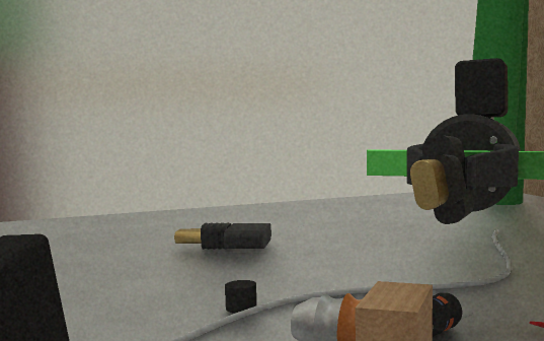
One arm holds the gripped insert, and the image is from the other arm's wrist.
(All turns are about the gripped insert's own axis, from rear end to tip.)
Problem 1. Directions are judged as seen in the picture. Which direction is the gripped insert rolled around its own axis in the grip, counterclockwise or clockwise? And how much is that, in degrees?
counterclockwise, 12°
